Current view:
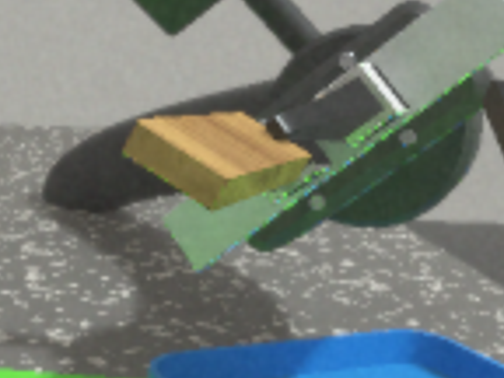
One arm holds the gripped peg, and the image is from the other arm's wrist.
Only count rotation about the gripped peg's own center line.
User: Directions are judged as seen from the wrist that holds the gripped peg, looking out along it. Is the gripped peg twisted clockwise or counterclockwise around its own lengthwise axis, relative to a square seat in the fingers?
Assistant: clockwise
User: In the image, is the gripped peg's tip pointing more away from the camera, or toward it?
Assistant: toward
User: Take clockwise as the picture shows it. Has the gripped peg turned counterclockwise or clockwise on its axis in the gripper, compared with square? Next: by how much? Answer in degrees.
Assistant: counterclockwise, 22°
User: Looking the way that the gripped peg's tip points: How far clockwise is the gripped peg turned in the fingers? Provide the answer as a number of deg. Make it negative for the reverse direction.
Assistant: 22
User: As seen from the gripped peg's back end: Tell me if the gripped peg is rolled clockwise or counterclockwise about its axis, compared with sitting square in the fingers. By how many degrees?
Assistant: clockwise, 22°
